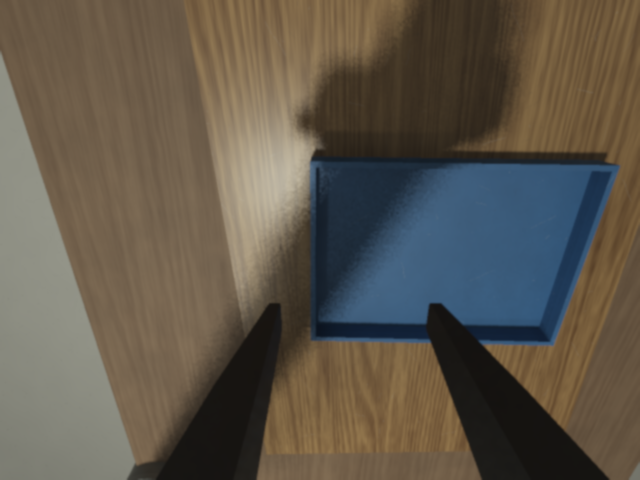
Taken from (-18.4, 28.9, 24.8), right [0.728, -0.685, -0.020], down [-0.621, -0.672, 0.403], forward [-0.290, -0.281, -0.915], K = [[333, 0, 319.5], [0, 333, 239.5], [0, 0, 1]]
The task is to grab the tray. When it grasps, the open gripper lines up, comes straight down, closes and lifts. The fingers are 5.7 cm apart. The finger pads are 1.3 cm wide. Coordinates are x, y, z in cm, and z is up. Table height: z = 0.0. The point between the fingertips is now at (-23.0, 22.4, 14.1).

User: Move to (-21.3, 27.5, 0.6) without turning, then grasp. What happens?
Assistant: The fingers miss it, and close on air.
